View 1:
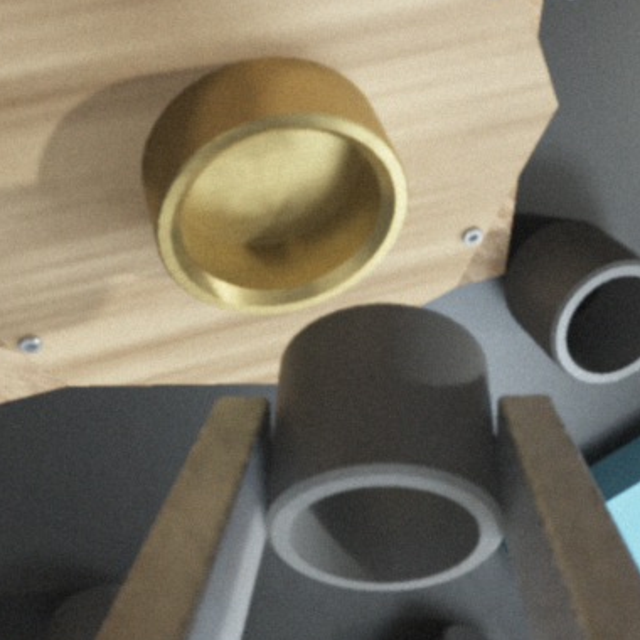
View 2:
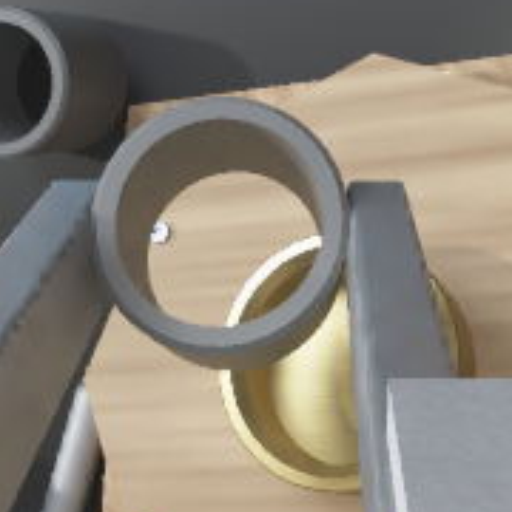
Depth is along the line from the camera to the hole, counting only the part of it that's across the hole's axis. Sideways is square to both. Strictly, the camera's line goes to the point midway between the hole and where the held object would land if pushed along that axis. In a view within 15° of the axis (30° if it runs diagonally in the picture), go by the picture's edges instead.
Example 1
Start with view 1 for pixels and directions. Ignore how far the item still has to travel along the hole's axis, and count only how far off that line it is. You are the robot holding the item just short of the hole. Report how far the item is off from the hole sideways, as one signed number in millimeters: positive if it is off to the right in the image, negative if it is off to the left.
+5.4 mm
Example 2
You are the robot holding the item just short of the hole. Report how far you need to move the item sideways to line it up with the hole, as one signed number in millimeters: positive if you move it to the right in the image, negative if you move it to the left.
-5.4 mm
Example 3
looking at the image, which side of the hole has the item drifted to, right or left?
right
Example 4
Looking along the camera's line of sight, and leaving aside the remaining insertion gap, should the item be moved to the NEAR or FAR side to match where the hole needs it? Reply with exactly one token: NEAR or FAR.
NEAR
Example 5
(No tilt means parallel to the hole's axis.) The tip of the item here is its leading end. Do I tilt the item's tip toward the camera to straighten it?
Yes.
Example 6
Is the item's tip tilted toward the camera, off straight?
No.
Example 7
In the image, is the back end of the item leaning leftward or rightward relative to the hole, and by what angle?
Leftward, 16°
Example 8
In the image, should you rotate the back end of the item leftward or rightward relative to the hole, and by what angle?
Rightward, 16°
